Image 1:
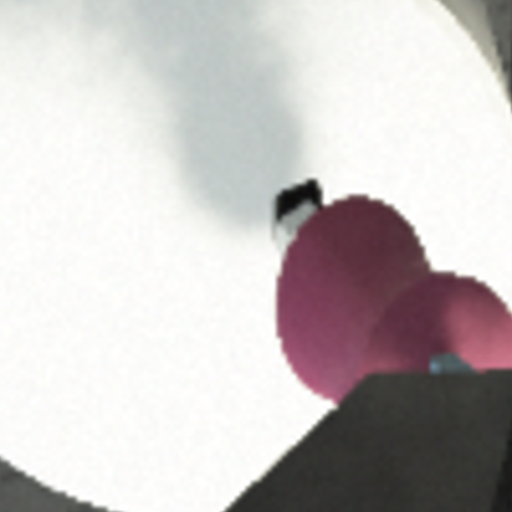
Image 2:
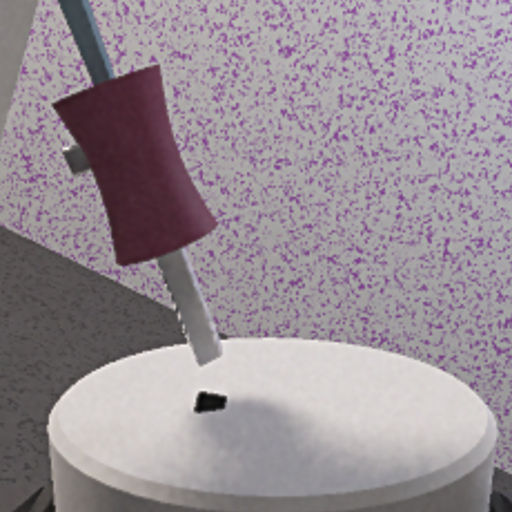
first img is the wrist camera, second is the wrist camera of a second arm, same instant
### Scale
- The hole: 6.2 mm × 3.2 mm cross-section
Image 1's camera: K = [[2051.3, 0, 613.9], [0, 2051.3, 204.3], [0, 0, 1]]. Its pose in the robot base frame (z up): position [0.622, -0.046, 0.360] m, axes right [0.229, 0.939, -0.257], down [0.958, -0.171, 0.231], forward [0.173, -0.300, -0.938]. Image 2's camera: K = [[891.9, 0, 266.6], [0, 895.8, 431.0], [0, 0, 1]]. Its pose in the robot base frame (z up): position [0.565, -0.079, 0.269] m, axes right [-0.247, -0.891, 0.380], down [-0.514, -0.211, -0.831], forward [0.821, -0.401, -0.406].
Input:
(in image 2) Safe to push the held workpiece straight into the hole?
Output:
No. Swing the held workpiece's back end 20° right and 2° toward the camera, pivoting on its tip. Twist it 3° clockwise, as seen from its back end. Then slide it straight in.

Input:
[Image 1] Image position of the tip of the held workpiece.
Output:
(294,242)

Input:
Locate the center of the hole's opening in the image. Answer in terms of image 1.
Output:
(298,221)

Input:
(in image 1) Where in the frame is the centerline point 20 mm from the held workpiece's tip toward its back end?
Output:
(400,347)

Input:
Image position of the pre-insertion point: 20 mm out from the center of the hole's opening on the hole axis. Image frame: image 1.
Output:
(288,323)

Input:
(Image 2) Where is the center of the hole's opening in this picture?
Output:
(210,402)

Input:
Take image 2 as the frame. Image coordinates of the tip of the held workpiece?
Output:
(210,355)

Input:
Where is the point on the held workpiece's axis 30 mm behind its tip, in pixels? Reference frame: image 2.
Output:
(91,46)

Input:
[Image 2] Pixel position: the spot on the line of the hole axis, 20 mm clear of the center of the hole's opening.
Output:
(207,202)

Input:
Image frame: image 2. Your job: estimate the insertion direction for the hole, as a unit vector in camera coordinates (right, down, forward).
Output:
[-0.01, 0.92, 0.39]

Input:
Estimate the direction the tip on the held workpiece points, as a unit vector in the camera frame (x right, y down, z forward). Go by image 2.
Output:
[0.33, 0.87, 0.36]

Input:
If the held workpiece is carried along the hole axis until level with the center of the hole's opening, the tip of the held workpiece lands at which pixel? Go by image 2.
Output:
(211,402)

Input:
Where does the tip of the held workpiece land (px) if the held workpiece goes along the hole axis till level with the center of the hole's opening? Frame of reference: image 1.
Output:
(297,219)

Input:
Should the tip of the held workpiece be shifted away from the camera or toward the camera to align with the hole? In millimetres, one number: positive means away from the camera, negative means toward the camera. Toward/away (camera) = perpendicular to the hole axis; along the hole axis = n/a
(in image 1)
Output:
+0.1
